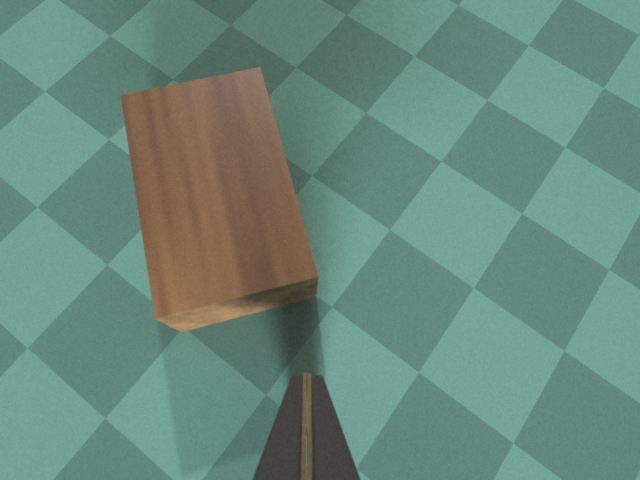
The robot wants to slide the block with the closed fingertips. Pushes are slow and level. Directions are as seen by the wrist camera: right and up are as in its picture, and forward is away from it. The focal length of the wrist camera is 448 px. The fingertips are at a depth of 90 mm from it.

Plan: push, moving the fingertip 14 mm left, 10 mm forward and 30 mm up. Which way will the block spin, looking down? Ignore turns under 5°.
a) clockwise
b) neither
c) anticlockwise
b

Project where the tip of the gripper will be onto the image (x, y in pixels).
(243, 256)

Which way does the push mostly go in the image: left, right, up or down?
up

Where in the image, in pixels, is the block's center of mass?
(221, 198)

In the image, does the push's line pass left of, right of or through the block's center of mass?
Through it
